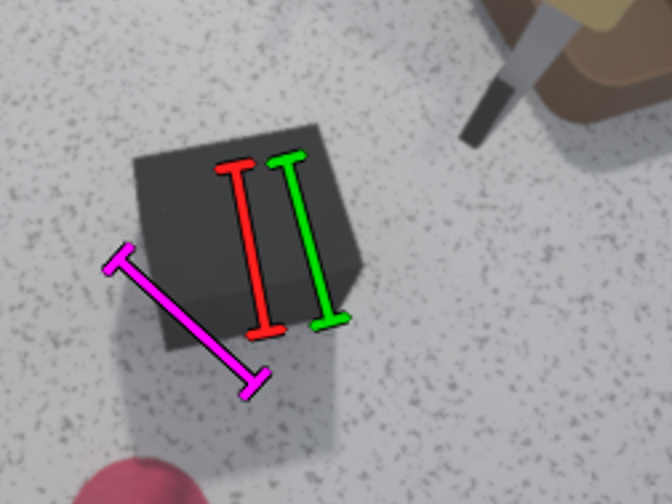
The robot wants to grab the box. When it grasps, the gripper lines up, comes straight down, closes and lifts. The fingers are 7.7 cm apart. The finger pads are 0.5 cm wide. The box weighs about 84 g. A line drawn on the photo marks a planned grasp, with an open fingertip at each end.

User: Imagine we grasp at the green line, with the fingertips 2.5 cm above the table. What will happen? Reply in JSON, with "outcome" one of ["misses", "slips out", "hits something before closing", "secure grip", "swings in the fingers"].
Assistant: {"outcome": "secure grip"}
